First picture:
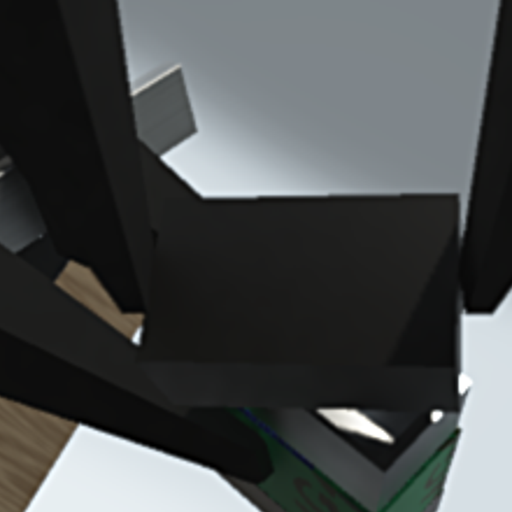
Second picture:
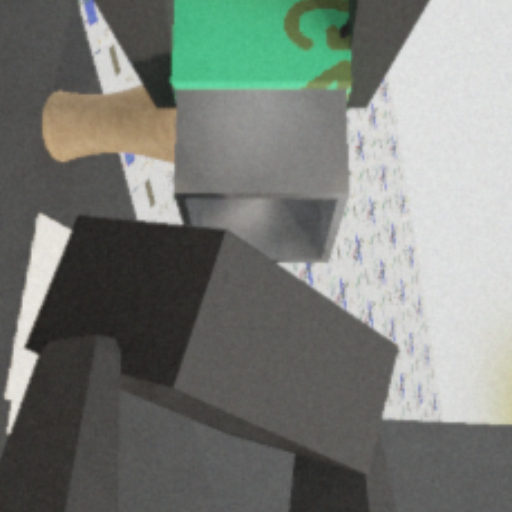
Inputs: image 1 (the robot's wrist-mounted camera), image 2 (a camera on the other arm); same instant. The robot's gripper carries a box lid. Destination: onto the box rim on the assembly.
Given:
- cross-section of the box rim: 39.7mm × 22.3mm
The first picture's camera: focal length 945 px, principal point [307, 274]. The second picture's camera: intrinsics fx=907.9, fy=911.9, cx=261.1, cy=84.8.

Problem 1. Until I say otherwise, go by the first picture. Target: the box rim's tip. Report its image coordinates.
[333, 353]
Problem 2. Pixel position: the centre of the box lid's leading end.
[320, 329]
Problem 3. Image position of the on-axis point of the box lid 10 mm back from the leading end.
[309, 301]
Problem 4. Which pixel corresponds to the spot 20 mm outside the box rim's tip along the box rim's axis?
[341, 275]
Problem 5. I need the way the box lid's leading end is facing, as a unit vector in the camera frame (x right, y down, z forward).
[0.18, 0.45, 0.87]
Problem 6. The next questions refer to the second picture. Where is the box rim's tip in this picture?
[261, 232]
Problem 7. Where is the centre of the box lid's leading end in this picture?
[246, 282]
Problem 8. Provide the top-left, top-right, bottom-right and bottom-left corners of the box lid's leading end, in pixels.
[78, 213], [227, 228], [399, 345], [260, 320]
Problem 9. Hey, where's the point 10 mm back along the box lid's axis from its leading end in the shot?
[224, 352]
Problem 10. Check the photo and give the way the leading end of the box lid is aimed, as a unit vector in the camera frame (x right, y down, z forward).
[0.30, -0.87, 0.40]
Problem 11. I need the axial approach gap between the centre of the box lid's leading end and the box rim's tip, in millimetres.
7.5 mm
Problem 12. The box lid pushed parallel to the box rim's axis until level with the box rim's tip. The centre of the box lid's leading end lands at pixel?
[247, 230]
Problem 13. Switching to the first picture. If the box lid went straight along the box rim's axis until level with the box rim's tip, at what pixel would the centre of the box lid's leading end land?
[318, 356]
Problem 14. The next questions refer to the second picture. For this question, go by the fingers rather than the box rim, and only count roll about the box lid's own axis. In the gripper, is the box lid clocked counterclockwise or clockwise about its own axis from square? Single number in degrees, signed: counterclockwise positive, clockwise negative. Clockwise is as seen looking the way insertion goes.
-5
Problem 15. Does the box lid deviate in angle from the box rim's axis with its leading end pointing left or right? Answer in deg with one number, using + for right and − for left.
+17
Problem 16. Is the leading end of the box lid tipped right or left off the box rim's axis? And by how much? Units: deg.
Right, 17 deg
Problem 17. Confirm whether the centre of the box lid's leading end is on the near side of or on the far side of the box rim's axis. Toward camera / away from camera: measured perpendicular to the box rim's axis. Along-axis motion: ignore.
Near side
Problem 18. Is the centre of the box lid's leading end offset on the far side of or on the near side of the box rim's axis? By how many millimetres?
Near side, 1.4 mm
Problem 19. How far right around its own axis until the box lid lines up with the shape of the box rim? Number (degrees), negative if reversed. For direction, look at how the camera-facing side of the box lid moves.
+36
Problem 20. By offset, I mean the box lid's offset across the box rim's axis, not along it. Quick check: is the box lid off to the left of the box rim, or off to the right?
It's off to the left.
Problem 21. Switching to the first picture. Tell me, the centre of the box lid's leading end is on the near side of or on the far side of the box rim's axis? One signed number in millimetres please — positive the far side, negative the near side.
-0.8
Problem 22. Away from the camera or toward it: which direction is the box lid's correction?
Away from the camera.
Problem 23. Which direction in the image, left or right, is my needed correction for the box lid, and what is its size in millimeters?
Right, 2.4 mm
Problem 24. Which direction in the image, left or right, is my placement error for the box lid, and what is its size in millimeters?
Left, 2.4 mm
